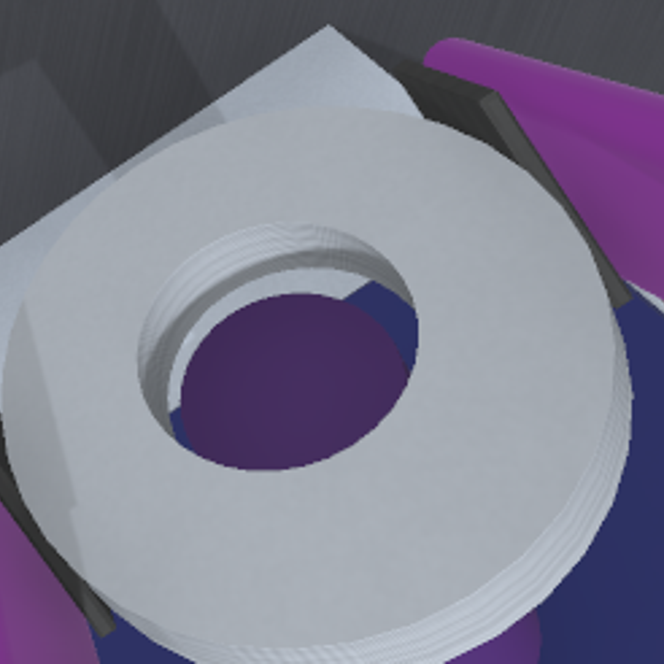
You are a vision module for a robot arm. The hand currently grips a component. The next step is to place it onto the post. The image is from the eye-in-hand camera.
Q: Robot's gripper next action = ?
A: It's lined up and straight, so push it straight on.
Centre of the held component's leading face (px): (297, 382)
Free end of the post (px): (288, 389)
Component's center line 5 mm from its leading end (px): (276, 349)
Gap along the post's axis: 1 mm
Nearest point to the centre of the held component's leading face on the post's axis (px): (283, 382)
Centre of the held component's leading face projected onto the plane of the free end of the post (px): (301, 389)
